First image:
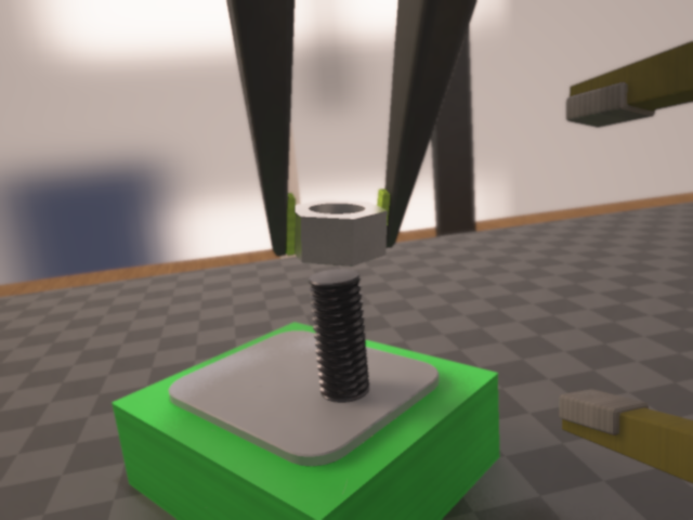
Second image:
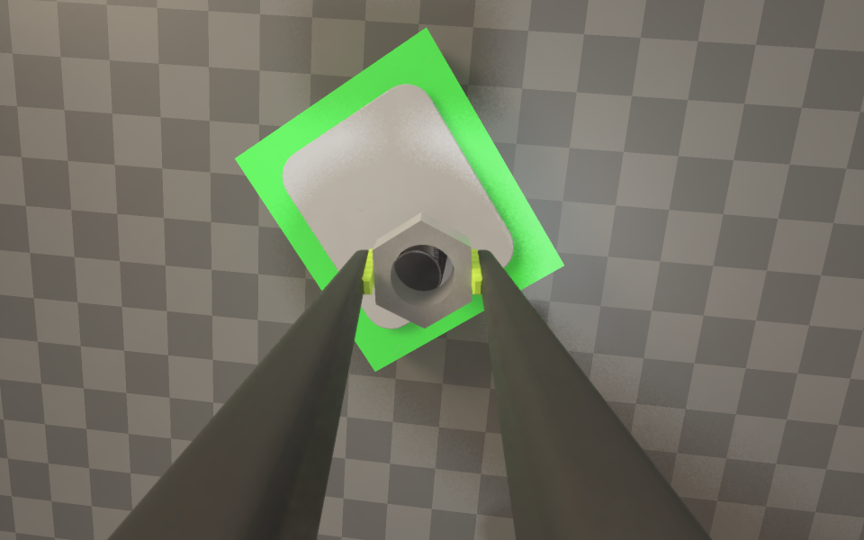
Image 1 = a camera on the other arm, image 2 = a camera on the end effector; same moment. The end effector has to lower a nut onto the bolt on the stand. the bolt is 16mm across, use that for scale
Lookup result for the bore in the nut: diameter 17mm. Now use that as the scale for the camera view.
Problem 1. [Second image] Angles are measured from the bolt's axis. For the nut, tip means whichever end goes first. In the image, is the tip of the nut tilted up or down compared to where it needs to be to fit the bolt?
up
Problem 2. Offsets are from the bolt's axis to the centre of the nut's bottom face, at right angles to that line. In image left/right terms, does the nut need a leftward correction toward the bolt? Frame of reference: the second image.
Yes
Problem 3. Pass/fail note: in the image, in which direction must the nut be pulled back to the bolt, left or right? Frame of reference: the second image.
Left
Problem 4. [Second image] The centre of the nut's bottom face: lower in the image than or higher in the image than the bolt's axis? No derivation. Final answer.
higher
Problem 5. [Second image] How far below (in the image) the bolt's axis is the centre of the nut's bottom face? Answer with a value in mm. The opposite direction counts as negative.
-5.1
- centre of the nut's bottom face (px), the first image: (336, 252)
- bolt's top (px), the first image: (334, 275)
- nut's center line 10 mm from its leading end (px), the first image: (336, 220)
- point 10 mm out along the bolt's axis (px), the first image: (330, 242)
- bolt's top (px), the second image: (415, 276)
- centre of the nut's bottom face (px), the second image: (423, 262)
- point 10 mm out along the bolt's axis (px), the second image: (411, 283)
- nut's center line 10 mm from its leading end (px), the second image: (422, 272)
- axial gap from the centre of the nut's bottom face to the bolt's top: 5.5 mm
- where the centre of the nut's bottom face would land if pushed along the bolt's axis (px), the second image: (425, 259)
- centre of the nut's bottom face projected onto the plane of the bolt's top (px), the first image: (338, 270)
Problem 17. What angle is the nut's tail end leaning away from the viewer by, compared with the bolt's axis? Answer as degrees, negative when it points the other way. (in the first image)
-3
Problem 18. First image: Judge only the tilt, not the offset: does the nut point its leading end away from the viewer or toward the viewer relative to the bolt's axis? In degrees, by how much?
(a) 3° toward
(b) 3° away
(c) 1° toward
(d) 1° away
b
